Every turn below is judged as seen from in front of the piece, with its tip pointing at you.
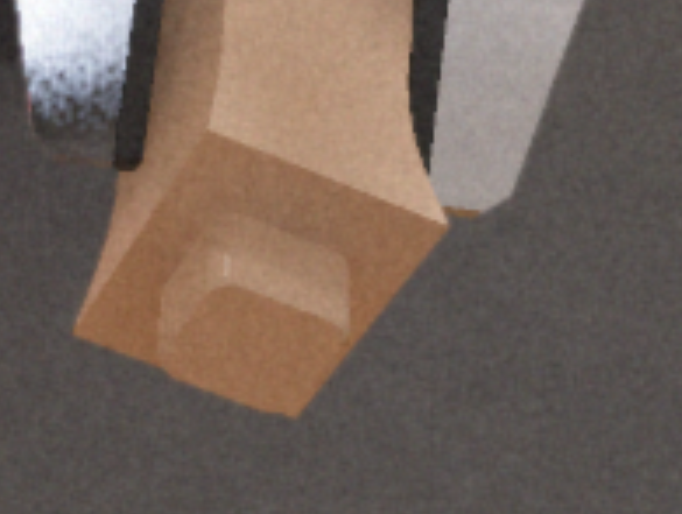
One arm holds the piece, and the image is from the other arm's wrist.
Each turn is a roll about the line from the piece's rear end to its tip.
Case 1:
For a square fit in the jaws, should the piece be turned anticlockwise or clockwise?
Anticlockwise
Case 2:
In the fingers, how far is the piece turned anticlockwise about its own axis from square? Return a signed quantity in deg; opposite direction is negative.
-18
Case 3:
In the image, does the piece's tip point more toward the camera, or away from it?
Toward
